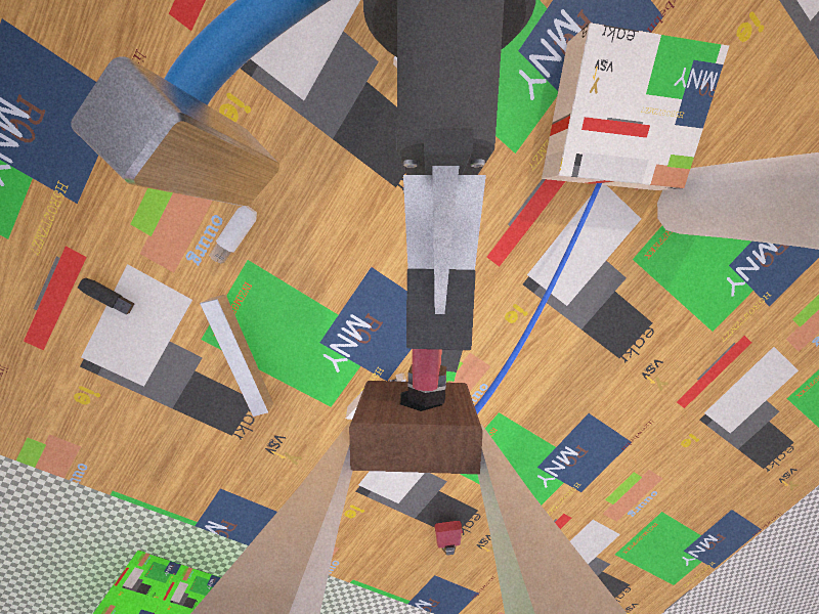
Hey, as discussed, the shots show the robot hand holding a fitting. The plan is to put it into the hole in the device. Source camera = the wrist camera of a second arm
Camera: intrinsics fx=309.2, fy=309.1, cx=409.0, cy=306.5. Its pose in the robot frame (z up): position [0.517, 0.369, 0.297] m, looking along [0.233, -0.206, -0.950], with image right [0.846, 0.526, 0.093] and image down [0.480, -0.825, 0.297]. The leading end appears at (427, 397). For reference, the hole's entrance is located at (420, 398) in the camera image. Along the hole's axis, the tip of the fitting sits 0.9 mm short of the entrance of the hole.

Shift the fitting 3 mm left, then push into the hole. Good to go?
No. Roll the fitting 7° counterclockwise, as seen from its rear end. Then make that move, and guide it straight in.
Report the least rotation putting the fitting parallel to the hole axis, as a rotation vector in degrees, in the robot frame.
[1, 1, 0]
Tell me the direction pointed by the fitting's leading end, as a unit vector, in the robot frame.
[0.51, -0.85, 0.11]
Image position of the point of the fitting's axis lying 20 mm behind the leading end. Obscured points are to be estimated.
(428, 356)
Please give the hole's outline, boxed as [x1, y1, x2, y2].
[400, 388, 441, 410]
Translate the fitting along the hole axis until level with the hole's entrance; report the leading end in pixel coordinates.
(427, 399)
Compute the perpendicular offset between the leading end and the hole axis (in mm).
3 mm
